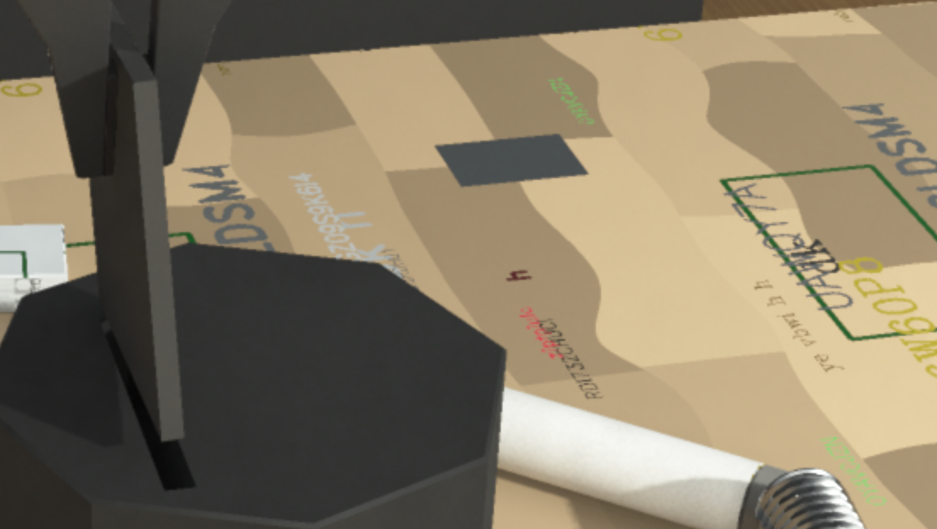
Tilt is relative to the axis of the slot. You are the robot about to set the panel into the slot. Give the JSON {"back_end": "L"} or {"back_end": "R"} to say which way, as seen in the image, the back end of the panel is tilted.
{"back_end": "L"}
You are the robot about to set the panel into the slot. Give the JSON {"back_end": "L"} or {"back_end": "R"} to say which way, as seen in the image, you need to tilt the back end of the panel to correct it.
{"back_end": "R"}
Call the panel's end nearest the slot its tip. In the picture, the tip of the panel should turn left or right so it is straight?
left
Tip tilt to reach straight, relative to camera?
4° away from the camera.
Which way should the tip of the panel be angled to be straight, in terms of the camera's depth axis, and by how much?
Away from the camera, 4°
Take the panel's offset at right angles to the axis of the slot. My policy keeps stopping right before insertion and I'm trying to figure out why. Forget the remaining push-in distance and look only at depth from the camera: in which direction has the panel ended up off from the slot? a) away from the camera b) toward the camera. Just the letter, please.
a
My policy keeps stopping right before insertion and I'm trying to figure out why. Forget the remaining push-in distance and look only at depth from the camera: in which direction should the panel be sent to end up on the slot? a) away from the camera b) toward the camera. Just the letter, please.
b
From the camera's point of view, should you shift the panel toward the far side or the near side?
The near side
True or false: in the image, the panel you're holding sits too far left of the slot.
True
